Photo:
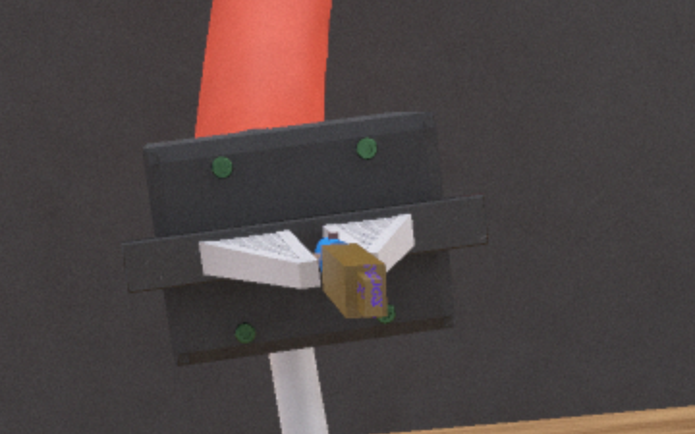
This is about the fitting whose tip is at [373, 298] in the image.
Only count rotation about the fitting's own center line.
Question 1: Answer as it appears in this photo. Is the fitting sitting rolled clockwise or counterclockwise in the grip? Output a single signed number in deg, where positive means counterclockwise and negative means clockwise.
-5
